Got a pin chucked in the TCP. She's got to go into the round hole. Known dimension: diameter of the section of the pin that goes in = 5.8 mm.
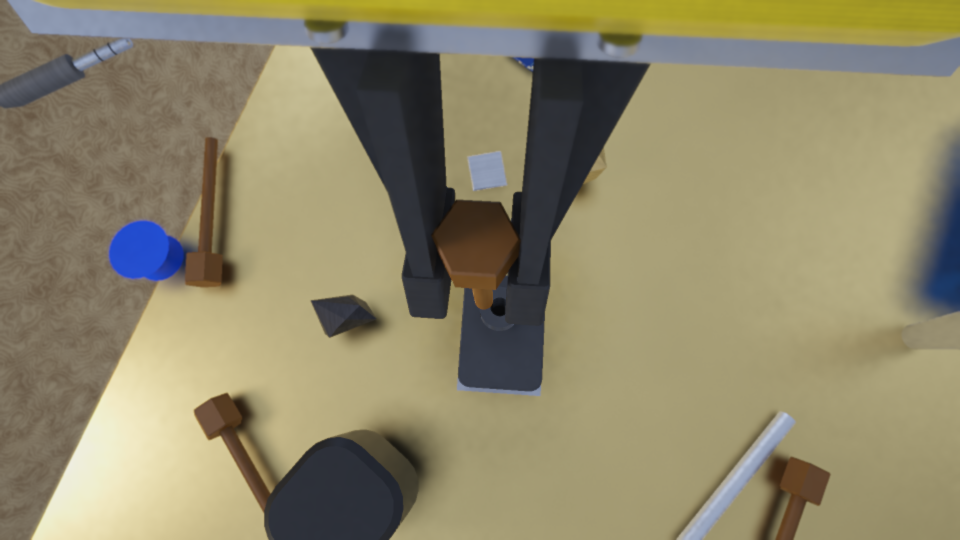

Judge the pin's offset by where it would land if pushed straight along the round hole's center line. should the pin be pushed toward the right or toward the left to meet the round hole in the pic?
toward the right
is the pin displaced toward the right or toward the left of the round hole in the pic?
toward the left
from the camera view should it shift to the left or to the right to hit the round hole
to the right
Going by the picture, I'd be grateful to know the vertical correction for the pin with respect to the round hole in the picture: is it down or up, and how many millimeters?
Up, 1.1 mm
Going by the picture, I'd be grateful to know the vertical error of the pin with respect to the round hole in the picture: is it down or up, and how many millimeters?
Down, 1.1 mm
